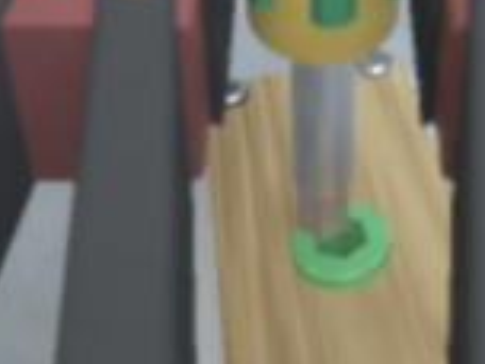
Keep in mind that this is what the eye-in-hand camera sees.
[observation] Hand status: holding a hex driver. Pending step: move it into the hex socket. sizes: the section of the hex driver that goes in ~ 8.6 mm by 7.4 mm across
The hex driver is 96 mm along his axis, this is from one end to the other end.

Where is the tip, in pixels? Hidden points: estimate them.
(322, 216)
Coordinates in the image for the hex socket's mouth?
(339, 236)
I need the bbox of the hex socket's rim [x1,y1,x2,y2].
[313, 215, 367, 258]
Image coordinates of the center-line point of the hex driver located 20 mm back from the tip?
(322, 124)
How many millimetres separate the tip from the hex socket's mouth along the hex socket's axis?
6.9 mm
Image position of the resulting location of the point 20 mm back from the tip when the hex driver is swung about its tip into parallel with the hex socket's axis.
(305, 105)
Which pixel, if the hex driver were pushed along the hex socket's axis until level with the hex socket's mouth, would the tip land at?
(328, 252)
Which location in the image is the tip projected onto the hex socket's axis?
(334, 201)
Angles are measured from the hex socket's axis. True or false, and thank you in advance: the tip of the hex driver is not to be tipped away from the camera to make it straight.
True
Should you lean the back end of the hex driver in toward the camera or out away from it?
away
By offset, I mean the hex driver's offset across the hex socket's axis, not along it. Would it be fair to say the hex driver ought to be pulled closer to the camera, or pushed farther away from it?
pushed
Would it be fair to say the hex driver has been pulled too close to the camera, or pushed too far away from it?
pulled
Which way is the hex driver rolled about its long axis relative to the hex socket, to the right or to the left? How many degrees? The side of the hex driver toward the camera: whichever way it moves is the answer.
9.6° left
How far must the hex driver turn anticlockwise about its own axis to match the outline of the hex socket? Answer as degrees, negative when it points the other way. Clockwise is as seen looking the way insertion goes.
+9.6
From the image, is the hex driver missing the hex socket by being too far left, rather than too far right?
Yes
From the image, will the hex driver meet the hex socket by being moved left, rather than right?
No
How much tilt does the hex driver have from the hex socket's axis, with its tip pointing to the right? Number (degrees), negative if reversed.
-5.7
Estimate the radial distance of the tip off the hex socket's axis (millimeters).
3.4
